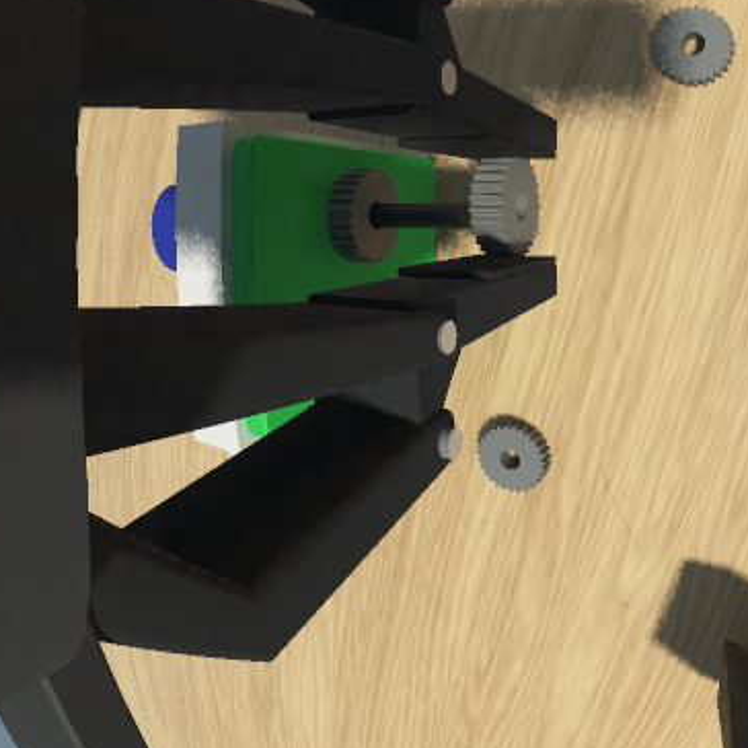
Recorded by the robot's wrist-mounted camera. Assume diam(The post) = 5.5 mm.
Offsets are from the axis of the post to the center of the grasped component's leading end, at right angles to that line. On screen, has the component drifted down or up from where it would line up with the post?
Up
